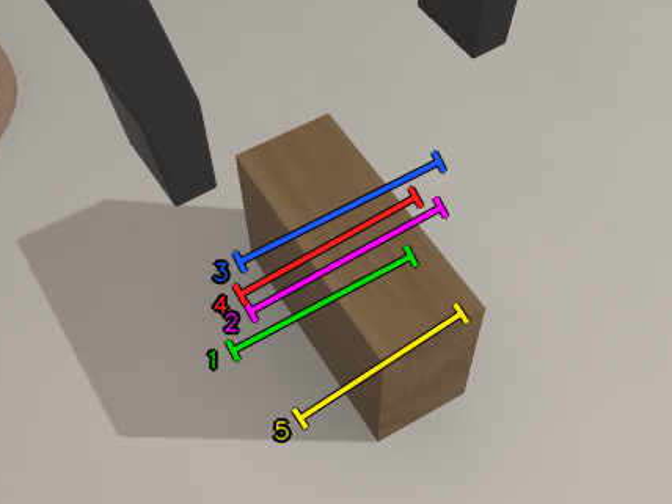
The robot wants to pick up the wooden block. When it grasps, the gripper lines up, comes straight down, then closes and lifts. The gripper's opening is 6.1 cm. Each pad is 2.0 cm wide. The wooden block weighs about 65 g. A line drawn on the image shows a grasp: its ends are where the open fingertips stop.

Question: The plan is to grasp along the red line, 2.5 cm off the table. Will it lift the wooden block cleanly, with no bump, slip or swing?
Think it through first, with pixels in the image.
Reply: Open fingertips: (240, 294) and (415, 197)
Way in: clear.
The fingers overlap it by 2.3 cm from their tips.
Width at the pads: 3.0 cm
Once gripped, the pads press on it head-on.
Weight: about 65 g
Center of mass: (353, 278), 1.3 cm horizontally from the middle of where it's gripped
The pads can hold that.
Answer: Yes.
